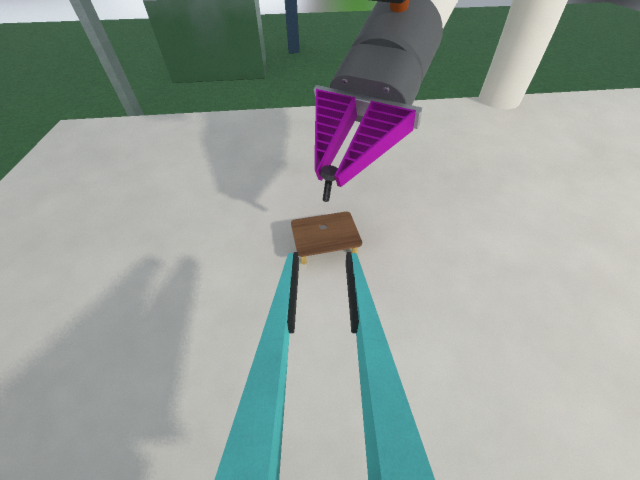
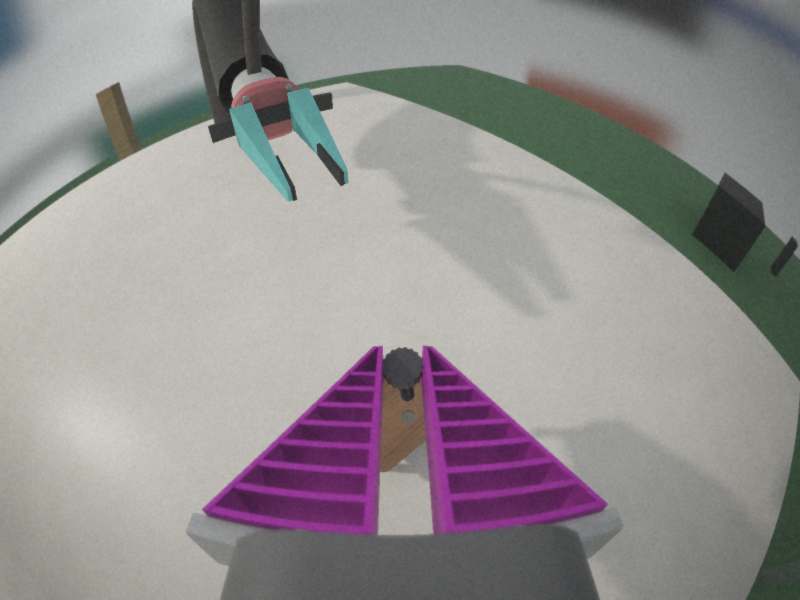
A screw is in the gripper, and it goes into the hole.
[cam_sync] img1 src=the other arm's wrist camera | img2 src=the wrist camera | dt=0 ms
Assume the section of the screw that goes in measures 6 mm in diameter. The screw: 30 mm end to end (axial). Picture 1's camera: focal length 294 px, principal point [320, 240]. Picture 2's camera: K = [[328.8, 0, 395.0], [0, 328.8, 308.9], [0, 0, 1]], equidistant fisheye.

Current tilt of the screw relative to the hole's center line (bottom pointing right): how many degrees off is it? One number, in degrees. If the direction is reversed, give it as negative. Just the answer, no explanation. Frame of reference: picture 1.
-6.5
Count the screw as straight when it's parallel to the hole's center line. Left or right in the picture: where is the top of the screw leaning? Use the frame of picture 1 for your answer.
Right
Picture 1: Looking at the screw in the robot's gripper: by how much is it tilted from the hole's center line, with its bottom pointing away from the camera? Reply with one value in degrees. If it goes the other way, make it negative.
-0.9
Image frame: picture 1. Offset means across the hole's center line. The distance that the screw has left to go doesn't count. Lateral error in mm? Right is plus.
2.2 mm
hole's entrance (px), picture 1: [323, 226]
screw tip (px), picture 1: [325, 200]
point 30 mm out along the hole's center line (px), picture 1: [323, 201]
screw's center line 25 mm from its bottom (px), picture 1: [329, 175]
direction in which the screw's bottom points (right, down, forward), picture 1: [-0.11, 0.67, 0.74]
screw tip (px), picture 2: [407, 395]
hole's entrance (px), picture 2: [408, 416]
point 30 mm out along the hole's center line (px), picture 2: [411, 392]
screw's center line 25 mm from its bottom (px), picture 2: [403, 370]
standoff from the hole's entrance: 31.0 mm
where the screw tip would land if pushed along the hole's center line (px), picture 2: [405, 419]
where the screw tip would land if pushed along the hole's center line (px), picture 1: [325, 225]
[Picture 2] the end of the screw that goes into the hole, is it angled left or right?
right
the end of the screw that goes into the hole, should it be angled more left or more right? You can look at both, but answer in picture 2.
left
